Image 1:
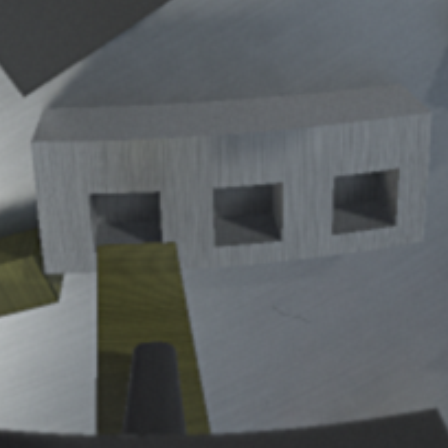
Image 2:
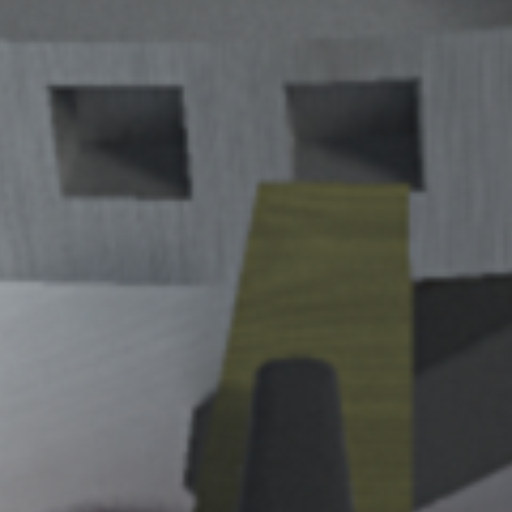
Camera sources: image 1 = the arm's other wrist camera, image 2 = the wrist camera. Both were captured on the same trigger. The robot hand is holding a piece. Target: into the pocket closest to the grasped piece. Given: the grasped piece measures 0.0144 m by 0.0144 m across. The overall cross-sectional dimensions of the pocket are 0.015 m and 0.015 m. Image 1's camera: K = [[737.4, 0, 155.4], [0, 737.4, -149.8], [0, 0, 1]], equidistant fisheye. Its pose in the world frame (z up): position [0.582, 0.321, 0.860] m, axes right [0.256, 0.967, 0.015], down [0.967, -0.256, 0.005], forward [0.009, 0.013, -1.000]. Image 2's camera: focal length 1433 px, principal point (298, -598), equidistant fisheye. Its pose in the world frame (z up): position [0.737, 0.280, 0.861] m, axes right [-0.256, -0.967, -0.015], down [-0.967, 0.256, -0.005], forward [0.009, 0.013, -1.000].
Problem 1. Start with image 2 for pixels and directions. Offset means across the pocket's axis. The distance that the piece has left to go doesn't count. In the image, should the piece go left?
No

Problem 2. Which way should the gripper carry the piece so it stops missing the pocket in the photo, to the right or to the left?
It should carry it to the right.

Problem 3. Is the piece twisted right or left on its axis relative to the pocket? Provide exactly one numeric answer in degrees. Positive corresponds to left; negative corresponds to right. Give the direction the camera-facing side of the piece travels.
-1.9

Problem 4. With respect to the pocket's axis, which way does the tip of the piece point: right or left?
right

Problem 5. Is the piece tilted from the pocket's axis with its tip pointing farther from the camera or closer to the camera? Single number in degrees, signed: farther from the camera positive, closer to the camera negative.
1.1

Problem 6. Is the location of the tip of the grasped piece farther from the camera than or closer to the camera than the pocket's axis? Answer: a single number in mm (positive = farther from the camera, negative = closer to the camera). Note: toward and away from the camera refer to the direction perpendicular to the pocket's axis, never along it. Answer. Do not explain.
0
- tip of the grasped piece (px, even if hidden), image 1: (137, 272)
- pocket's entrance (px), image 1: (126, 223)
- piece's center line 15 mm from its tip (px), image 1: (141, 318)
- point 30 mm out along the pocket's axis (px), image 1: (122, 301)
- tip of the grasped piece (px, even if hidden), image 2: (334, 239)
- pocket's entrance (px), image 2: (356, 139)
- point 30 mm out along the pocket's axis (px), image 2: (363, 290)
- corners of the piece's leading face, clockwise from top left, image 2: (265, 183), (402, 185), (401, 292), (268, 290)
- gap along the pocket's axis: 21 mm
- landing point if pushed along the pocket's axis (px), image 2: (333, 141)
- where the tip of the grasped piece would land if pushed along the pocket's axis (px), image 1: (138, 221)
